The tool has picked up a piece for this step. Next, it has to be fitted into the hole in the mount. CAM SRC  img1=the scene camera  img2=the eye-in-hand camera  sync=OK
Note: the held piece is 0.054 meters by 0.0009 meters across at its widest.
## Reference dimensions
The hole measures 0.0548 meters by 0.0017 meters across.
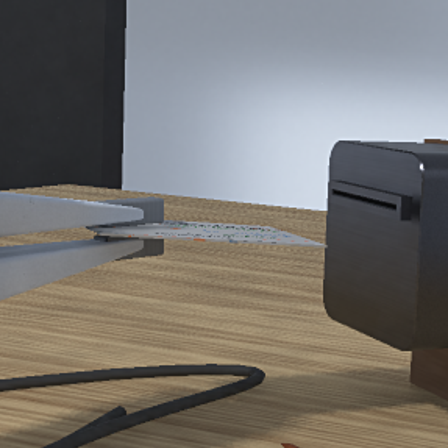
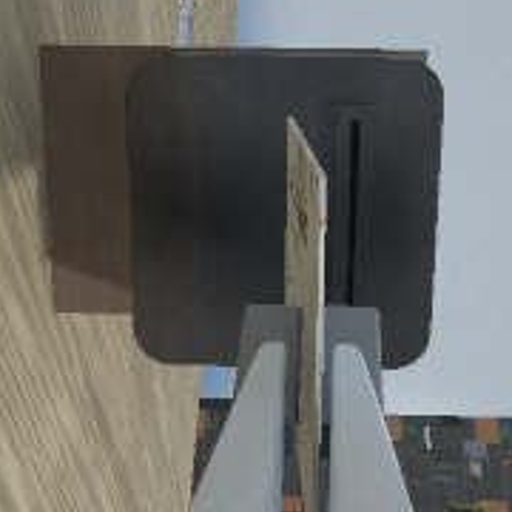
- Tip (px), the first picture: (297, 236)
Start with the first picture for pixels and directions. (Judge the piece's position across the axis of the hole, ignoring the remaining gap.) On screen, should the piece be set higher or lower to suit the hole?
higher
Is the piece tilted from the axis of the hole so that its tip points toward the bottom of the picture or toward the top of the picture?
Down
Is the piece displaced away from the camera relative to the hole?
Yes
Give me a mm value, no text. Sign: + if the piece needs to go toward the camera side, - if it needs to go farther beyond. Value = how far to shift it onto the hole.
5.6
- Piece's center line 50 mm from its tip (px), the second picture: (302, 305)
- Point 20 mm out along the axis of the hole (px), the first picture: (317, 199)
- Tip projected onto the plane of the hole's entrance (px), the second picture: (291, 217)
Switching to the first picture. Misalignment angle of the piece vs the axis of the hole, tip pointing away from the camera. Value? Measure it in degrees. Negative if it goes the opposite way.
0
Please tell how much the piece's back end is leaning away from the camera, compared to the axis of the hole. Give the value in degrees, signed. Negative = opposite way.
0
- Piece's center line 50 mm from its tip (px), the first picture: (176, 229)
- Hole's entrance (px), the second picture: (352, 232)
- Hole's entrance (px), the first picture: (362, 199)
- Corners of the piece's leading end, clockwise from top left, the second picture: (287, 123), (291, 123), (289, 350), (285, 350)
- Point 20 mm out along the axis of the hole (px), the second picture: (355, 251)
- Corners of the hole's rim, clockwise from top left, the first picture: (333, 190), (394, 205), (394, 209), (332, 194)
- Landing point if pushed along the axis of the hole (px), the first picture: (356, 235)
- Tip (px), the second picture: (288, 240)
